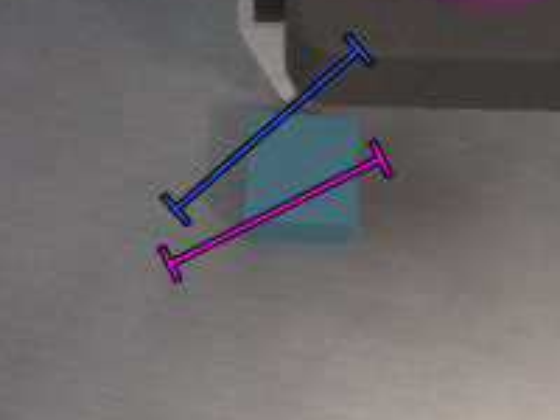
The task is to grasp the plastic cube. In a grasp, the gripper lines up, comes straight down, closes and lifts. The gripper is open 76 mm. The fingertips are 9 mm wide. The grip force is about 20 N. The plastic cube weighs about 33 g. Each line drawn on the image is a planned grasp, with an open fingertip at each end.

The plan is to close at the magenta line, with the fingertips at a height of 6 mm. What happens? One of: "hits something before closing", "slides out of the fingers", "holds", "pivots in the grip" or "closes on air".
holds
